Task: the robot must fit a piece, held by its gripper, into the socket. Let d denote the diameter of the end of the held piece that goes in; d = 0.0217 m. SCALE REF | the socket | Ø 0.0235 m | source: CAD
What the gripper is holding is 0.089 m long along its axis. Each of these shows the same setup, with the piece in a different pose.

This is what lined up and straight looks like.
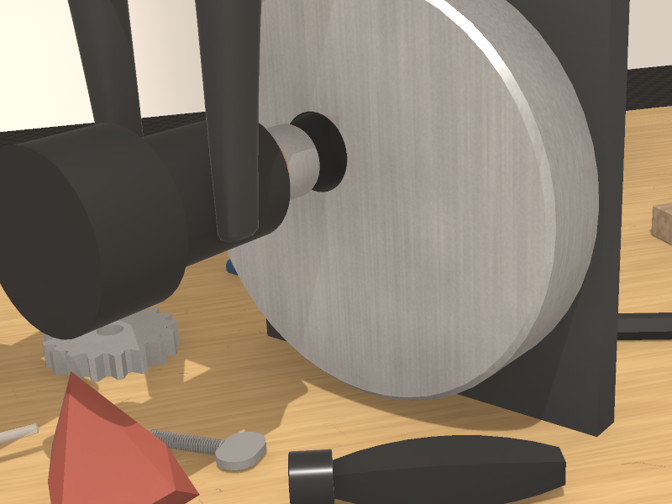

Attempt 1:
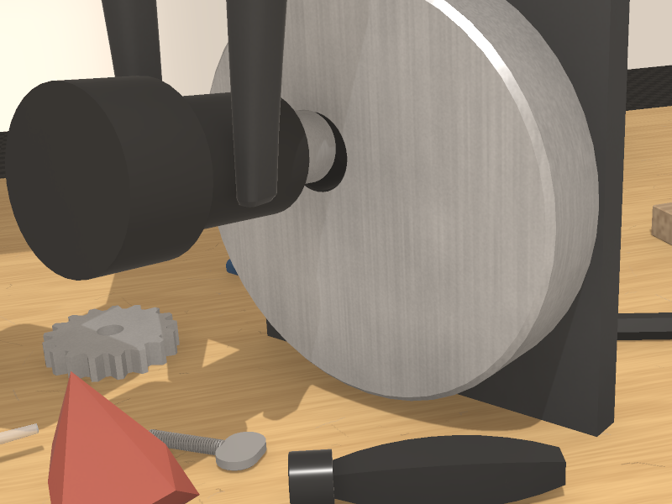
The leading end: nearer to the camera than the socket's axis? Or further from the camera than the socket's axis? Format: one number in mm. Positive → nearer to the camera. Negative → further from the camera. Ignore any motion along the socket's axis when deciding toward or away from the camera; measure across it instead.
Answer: 0
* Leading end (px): [308, 146]

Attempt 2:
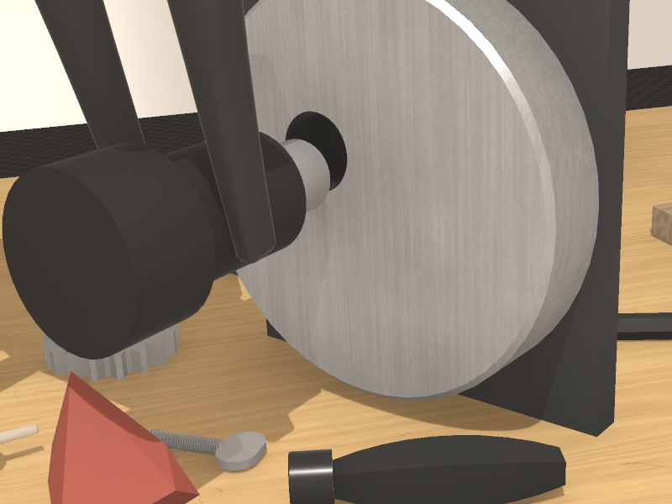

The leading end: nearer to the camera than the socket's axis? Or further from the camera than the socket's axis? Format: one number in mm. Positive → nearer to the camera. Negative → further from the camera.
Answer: -1
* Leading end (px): [302, 174]

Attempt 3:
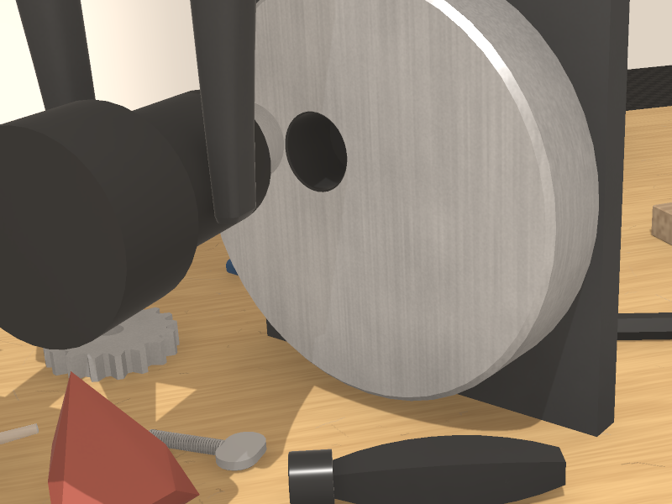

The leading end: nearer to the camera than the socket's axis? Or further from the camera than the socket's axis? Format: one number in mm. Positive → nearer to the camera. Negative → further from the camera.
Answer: 9
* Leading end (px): [250, 140]

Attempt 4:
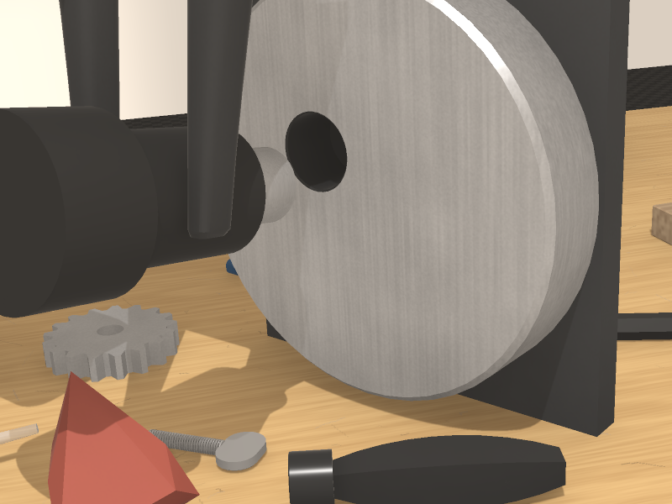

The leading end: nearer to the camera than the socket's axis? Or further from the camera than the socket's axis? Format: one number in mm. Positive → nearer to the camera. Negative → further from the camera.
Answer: -3
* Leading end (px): [269, 184]

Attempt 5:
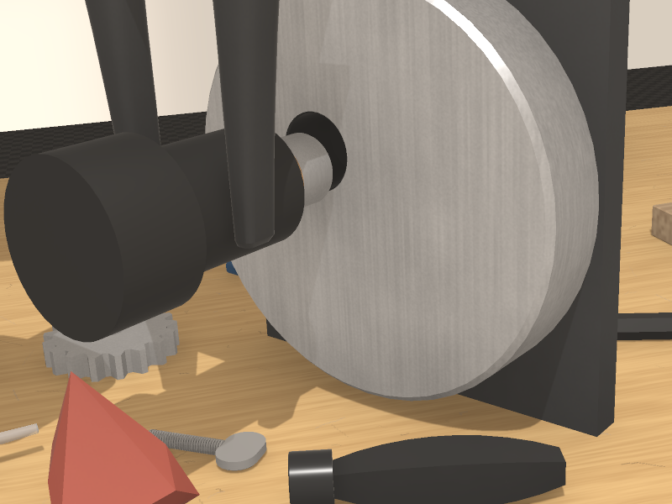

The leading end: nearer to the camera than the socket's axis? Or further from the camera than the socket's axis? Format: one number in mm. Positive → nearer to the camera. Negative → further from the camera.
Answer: -3
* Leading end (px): [306, 167]

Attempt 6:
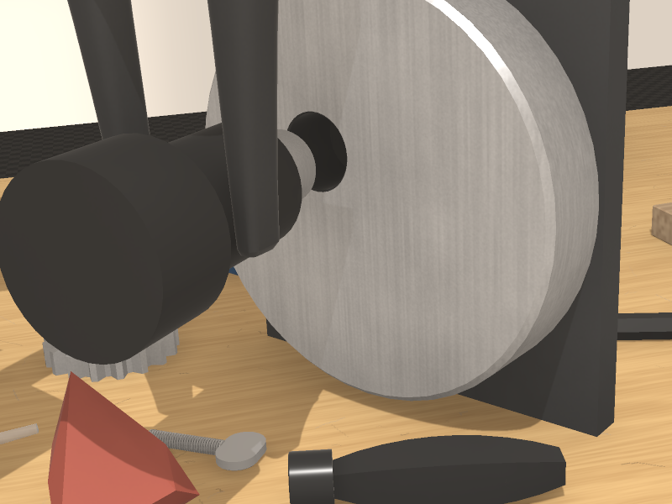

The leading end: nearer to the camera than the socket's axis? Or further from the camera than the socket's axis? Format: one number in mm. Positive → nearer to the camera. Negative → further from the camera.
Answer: 2
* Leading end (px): [284, 165]

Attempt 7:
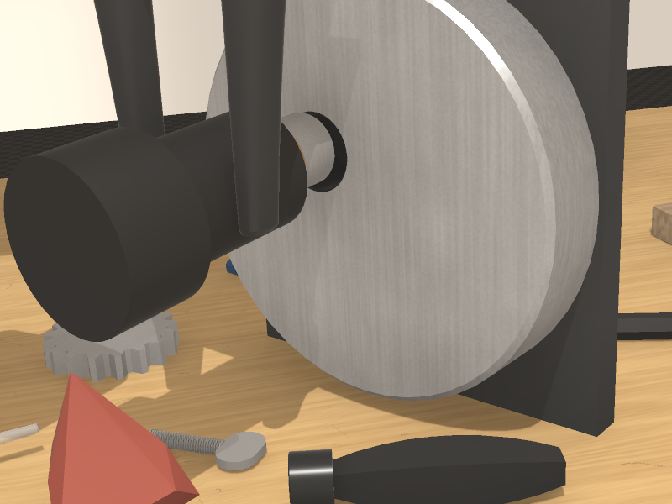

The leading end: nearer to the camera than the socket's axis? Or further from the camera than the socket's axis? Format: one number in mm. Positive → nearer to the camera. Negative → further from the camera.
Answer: 1
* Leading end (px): [307, 147]
